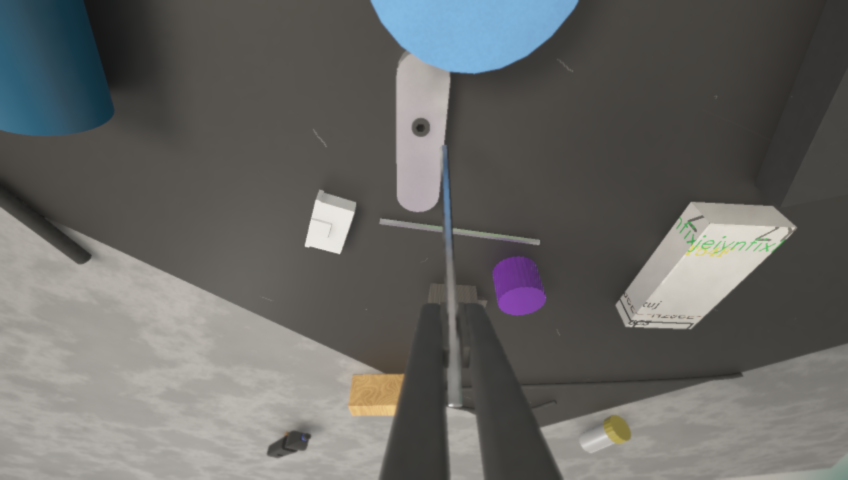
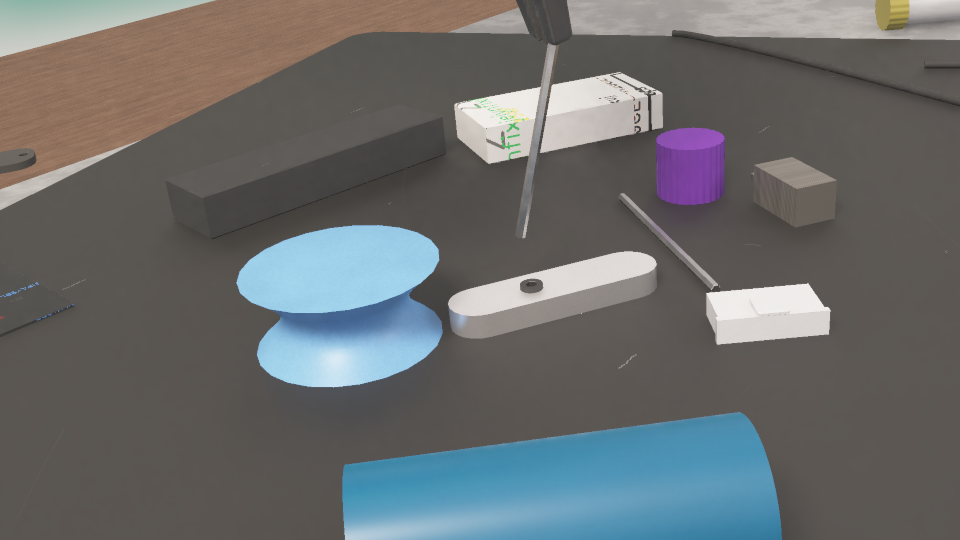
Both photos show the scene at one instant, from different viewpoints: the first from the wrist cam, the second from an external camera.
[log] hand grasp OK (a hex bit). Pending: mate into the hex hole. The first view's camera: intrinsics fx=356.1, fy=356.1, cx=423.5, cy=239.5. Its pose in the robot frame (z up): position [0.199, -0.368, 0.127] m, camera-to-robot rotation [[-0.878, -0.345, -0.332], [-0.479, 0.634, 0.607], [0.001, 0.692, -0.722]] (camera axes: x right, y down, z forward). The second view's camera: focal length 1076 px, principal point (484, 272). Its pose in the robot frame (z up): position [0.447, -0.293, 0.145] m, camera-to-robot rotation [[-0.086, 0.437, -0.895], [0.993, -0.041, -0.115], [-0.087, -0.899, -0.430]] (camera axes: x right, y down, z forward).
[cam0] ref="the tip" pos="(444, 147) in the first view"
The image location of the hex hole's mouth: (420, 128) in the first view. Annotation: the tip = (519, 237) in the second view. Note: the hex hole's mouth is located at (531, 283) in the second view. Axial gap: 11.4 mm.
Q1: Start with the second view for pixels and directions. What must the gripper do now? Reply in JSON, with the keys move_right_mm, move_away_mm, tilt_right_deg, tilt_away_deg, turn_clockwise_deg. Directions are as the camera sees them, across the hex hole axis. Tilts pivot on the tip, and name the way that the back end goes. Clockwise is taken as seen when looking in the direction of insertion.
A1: {"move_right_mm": 2.2, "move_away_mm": -7.5, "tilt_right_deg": -14, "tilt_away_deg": -6, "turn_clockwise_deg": 3}
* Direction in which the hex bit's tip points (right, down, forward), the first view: [0.00, -0.86, 0.52]
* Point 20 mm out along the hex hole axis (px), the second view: (526, 219)
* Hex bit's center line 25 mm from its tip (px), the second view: (534, 153)
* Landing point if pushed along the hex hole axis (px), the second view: (522, 272)
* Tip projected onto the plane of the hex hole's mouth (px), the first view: (442, 131)
